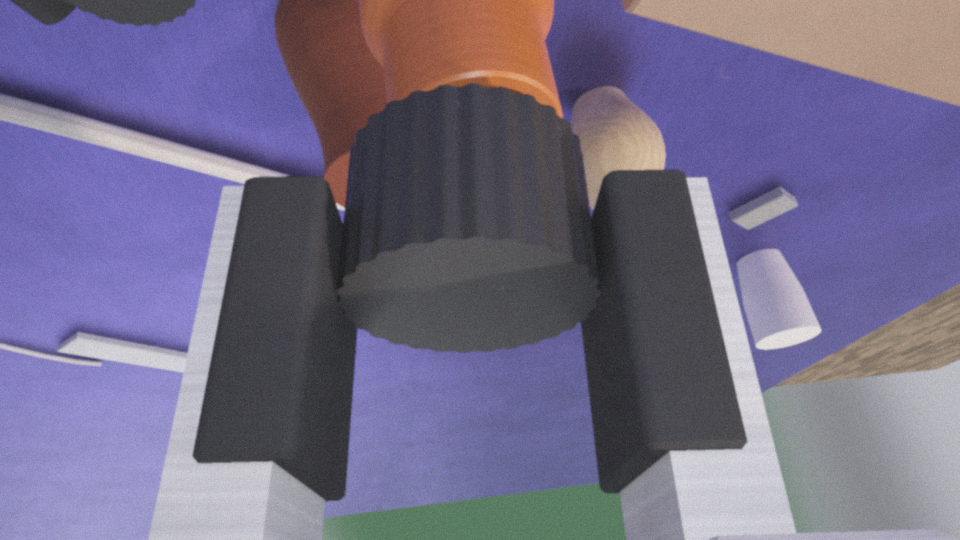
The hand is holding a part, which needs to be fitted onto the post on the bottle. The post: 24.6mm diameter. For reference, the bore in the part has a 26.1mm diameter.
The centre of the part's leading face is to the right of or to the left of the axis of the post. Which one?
Left
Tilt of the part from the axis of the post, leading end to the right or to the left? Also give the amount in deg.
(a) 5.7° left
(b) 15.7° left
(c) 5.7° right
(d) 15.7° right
c
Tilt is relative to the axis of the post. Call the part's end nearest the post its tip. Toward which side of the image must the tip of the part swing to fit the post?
Left
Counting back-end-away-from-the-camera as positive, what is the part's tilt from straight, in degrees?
-2.7 degrees
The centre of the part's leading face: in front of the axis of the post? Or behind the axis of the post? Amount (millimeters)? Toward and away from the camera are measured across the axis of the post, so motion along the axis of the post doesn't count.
In front, 3.7 mm
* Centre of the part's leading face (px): (466, 168)
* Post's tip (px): (477, 137)
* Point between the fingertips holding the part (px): (467, 230)
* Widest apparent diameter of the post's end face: 167 px
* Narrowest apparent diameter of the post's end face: 106 px
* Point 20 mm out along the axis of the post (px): (497, 261)
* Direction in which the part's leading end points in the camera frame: [-0.03, -0.88, 0.48]
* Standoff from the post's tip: 7.7 mm
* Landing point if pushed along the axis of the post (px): (459, 122)
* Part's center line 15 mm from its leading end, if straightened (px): (481, 270)
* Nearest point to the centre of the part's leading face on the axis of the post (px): (484, 181)
